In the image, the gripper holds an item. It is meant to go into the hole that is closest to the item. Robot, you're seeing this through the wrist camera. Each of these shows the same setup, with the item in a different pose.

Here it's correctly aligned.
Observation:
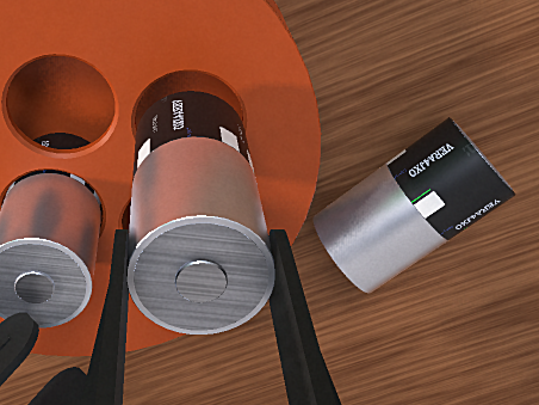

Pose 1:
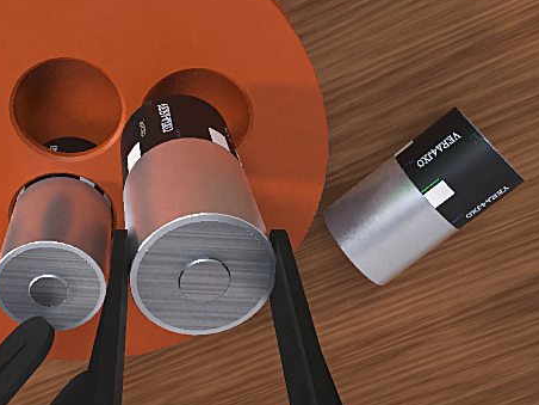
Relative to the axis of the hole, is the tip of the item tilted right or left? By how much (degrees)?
4 degrees left
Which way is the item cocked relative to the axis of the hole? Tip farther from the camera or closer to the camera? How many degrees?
0 degrees
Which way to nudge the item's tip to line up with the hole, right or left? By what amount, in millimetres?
7.1 mm right
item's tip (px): (175, 143)

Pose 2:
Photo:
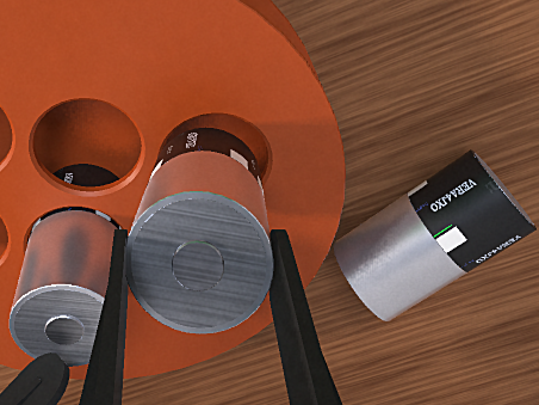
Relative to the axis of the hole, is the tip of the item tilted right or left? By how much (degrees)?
3 degrees right
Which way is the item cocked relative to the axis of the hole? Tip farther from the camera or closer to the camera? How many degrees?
19 degrees farther
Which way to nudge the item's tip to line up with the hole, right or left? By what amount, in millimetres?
3.1 mm right
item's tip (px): (206, 180)

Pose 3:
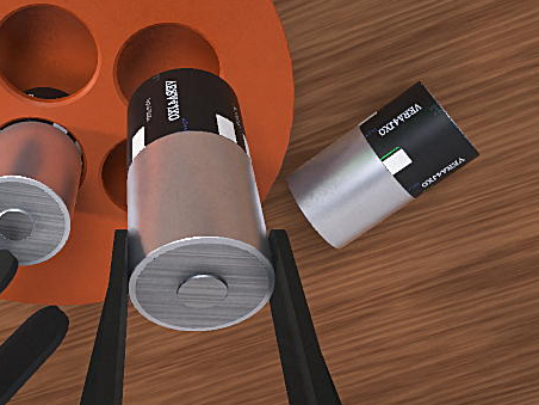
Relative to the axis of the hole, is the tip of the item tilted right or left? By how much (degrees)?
2 degrees left
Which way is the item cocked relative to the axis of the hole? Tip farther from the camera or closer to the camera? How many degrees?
12 degrees closer
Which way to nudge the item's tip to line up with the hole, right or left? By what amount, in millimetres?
4.0 mm left
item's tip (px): (183, 113)
